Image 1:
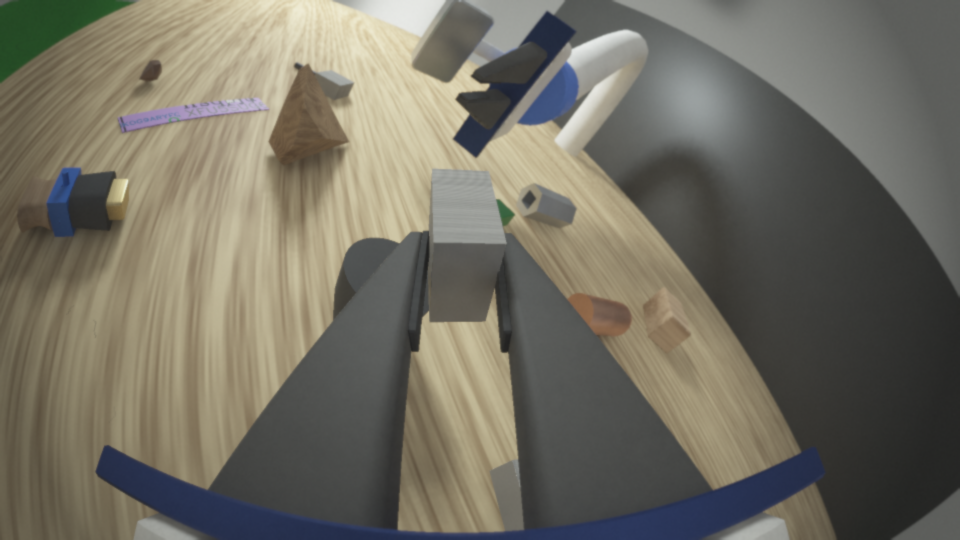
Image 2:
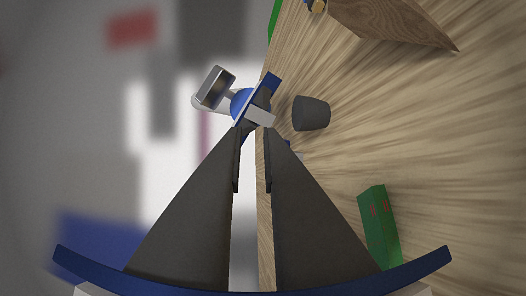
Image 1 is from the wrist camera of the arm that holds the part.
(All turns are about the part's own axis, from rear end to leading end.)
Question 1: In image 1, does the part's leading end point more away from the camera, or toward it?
away
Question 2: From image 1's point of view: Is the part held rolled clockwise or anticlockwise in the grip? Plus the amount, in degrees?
5 deg clockwise
